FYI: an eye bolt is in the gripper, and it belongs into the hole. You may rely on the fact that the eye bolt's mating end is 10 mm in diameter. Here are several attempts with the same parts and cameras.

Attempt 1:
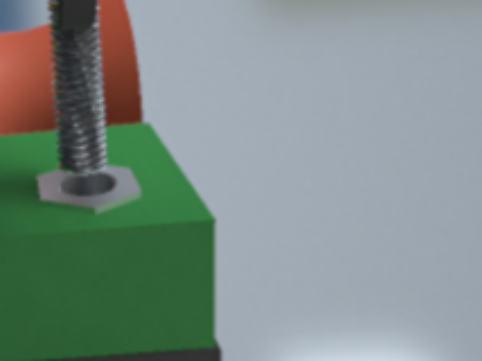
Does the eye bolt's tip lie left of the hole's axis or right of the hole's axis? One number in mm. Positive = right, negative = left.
-0.7
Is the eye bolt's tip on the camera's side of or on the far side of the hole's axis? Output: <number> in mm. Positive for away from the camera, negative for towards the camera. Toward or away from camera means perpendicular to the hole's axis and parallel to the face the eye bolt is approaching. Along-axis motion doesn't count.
+3.0
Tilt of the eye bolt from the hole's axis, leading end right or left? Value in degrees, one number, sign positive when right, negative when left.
0
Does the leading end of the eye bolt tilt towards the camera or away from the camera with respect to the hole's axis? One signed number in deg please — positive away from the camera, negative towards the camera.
-1
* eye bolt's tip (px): (82, 166)

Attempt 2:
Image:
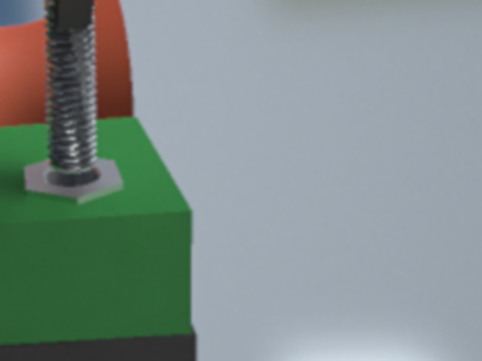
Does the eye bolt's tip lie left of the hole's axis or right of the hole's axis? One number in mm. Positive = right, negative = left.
+0.2
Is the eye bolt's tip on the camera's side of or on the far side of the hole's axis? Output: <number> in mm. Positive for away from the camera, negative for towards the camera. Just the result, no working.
-0.1
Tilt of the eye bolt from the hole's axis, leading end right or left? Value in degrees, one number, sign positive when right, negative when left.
-2
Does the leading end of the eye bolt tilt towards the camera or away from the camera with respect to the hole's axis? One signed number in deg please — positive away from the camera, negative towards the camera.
+1
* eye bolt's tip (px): (72, 163)

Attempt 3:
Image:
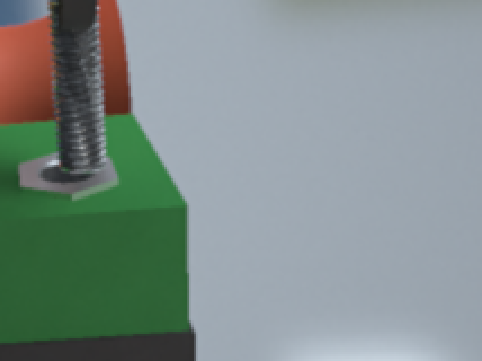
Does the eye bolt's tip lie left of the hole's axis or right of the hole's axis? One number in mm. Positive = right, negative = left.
+3.2
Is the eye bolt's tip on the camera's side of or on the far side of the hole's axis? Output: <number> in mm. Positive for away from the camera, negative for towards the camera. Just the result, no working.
-0.1
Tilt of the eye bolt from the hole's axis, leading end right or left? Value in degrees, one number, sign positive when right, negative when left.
0
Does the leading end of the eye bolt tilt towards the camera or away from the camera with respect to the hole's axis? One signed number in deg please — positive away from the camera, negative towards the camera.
0
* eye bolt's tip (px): (81, 165)

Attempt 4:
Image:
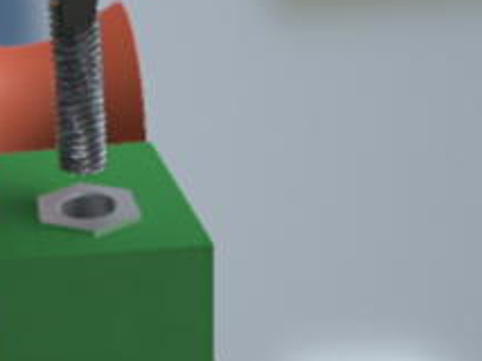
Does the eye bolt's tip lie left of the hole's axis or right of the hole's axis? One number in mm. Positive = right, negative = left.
-0.5
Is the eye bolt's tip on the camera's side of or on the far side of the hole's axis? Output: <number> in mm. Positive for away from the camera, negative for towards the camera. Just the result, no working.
+4.1
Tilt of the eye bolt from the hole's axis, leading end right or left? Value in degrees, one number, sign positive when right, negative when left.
0
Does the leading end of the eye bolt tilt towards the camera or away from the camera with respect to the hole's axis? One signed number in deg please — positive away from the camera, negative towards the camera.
0
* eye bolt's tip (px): (82, 166)

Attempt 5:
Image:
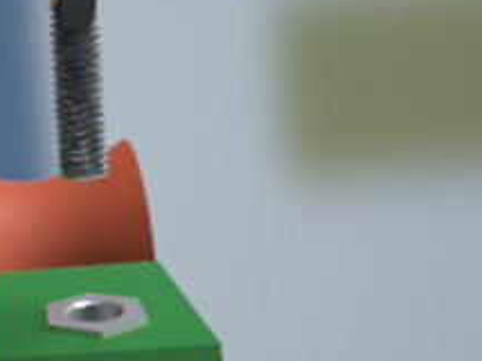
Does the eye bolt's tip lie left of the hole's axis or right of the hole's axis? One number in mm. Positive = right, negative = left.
0.0
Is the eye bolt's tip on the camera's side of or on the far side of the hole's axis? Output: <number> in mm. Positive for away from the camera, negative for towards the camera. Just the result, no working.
-2.7
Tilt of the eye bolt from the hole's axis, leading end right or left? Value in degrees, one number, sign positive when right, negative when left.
-1
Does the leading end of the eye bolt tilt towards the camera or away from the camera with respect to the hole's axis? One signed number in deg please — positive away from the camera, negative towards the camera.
+7
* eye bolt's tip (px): (83, 173)

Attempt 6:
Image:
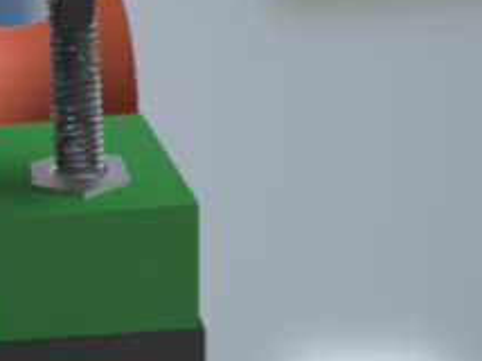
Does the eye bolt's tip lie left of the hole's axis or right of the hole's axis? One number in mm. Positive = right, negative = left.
+0.2
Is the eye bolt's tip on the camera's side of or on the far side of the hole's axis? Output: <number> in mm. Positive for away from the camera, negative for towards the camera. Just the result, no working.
-5.7
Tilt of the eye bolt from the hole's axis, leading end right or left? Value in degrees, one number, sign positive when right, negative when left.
-1
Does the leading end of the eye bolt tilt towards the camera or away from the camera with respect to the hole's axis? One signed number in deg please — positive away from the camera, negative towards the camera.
-5
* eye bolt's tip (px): (79, 171)

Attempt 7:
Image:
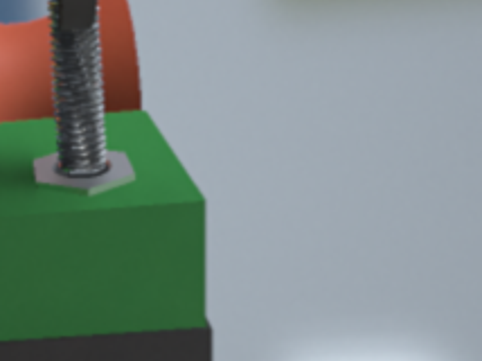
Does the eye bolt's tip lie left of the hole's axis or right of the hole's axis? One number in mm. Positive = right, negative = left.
0.0
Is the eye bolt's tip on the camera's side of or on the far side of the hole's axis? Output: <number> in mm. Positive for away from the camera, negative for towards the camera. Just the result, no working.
0.0
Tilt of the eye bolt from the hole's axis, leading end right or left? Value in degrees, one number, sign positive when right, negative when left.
0
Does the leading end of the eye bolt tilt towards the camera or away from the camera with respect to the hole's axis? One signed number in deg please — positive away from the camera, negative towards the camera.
0
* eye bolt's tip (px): (81, 165)

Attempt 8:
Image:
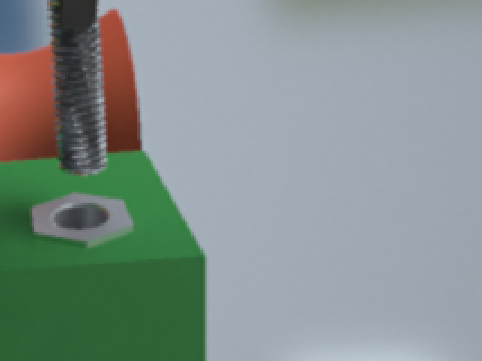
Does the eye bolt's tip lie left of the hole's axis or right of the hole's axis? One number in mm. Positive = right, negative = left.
+1.1
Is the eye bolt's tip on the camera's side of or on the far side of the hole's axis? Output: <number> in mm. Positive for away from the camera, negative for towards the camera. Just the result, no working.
+3.8
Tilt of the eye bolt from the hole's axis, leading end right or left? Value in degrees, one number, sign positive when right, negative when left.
0
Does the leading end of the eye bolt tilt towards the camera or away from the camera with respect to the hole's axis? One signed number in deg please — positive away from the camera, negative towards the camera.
0
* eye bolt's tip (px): (82, 166)
